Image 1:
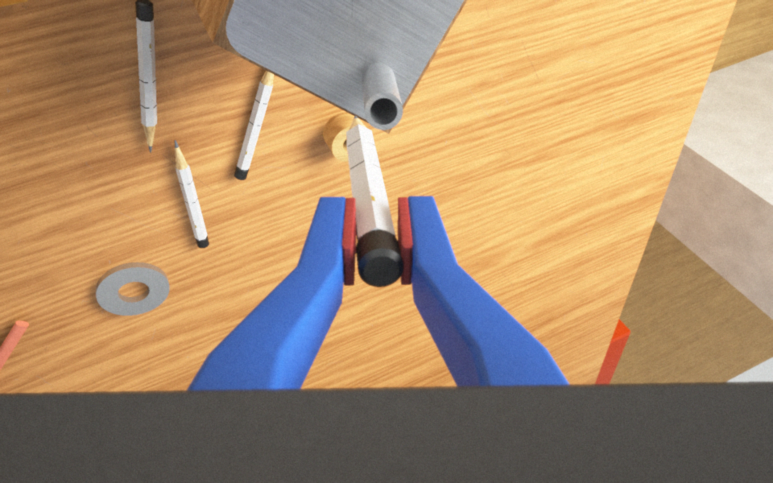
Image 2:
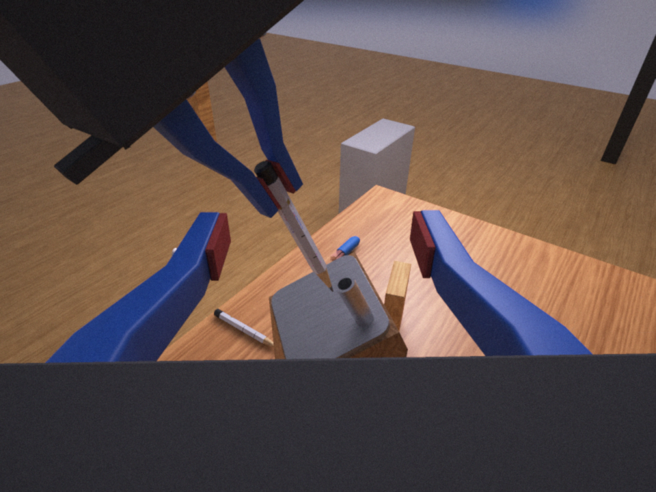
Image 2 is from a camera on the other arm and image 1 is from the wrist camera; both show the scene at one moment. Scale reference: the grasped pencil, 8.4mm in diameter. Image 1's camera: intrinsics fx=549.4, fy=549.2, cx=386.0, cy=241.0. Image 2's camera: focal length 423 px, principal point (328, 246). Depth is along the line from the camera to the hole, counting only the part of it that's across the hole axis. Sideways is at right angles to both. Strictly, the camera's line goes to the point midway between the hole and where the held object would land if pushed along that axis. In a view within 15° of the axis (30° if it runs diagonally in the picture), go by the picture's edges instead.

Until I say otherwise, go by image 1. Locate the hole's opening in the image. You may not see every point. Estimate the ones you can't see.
(383, 111)
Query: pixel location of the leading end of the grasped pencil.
(355, 117)
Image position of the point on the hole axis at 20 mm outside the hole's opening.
(387, 133)
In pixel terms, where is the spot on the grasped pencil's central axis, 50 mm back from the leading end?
(366, 181)
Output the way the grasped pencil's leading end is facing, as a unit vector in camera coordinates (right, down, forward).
[-0.10, -0.50, 0.86]
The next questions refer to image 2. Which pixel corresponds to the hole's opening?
(344, 283)
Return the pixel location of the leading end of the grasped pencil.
(332, 291)
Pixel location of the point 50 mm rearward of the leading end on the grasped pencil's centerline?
(297, 228)
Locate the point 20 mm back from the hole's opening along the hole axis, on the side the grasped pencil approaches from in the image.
(332, 262)
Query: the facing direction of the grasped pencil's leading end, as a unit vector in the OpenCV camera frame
[0.37, 0.70, 0.61]
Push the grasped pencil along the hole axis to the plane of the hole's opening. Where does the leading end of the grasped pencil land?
(335, 295)
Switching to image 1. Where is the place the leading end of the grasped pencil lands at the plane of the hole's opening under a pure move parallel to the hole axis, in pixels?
(355, 113)
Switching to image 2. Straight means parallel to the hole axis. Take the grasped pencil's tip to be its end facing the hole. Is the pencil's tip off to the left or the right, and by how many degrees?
The left, 2°
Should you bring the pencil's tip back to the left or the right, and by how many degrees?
The right, 2°
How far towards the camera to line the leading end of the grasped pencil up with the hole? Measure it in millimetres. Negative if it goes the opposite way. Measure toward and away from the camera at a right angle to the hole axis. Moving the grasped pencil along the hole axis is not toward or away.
-4.2
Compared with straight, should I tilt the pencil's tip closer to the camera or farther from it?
Farther from the camera.
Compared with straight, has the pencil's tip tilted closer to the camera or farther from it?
Closer to the camera.
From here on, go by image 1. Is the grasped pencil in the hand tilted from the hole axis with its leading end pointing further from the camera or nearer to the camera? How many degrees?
Further, 1°
